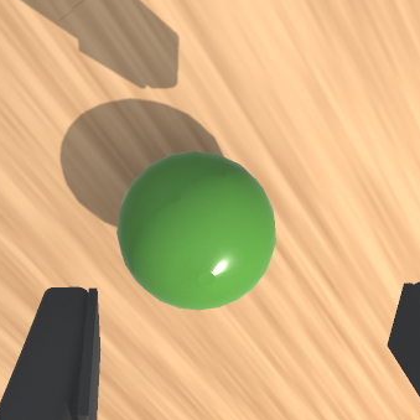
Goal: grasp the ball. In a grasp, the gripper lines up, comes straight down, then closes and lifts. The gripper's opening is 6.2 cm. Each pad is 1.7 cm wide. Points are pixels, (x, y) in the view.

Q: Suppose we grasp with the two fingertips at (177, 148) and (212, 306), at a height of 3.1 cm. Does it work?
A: Yes
